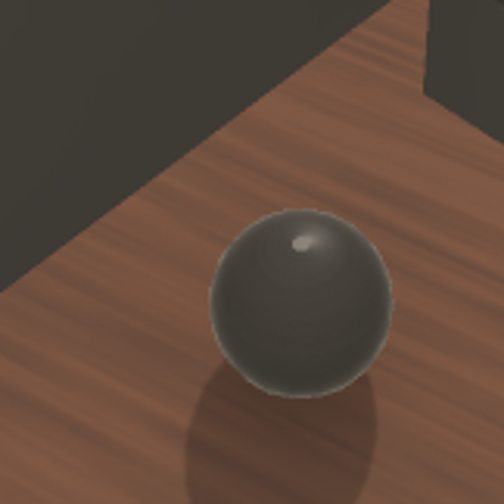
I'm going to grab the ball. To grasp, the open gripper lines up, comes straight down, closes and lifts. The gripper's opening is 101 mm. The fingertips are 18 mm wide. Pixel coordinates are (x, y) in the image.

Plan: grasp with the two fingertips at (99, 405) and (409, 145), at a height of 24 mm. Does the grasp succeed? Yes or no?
Yes
